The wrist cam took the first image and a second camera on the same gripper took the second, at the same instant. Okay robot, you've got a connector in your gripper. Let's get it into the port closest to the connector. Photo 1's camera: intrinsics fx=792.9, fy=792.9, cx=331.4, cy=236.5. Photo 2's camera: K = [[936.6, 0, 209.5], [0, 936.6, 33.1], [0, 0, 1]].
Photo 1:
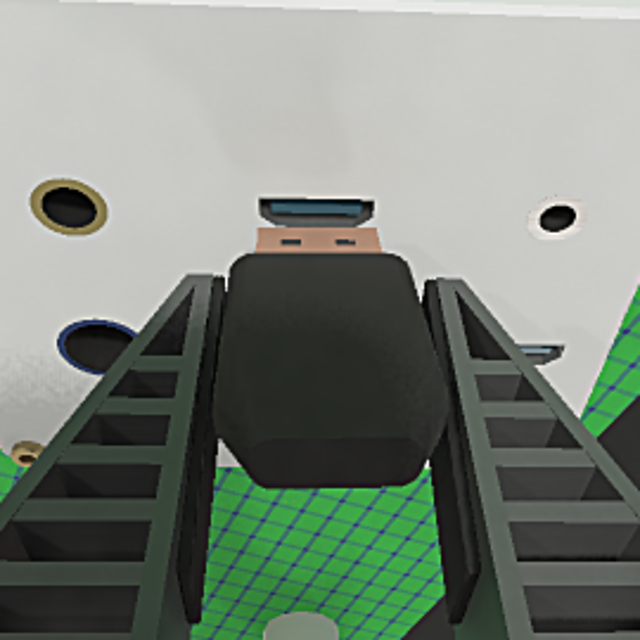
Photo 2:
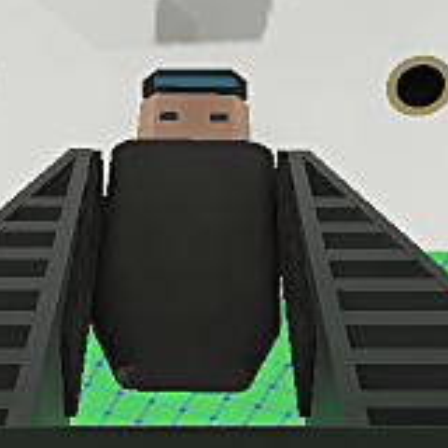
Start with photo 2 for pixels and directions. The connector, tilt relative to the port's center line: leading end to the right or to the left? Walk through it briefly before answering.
Leading end at [195, 104]
30 mm back along its center line: [186, 311]
If it were straight, that would be at [195, 253]
The difference has a component of 9.3 px to the left
At about 9.76 px/mm, that's 9.3 / 9.76 = 1.0 mm
Its back end leans asin(1.0 / 30) = 2° that way, so its leading end points to the right
So: right
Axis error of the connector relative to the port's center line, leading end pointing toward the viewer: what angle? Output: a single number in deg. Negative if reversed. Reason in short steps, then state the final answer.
If it were straight, the connector would be seen about 30° from end-on
It's seen about 46° from end-on
Its back end leans 46 - 30 = 16° away from the viewer, so its leading end points toward the viewer
So: 16
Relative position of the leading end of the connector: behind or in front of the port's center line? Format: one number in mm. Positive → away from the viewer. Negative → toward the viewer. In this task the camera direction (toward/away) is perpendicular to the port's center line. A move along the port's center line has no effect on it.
0.0
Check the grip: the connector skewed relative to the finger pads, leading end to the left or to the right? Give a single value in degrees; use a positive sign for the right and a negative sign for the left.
2
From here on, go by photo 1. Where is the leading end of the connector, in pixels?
[316, 243]
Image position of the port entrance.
[316, 213]
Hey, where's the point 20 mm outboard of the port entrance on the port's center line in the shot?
[316, 337]
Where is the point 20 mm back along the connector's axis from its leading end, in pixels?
[324, 336]
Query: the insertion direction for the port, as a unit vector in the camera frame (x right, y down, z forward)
[-0.02, -0.68, 0.73]
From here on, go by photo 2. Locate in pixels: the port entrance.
[195, 84]
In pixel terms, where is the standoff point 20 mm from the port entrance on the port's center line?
[195, 167]
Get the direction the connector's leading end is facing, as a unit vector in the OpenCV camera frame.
[0.02, -0.67, 0.75]
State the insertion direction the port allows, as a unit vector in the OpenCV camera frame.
[-0.02, -0.43, 0.90]
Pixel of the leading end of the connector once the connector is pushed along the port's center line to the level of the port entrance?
[195, 84]
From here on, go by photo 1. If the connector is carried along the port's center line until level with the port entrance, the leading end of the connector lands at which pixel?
[316, 213]
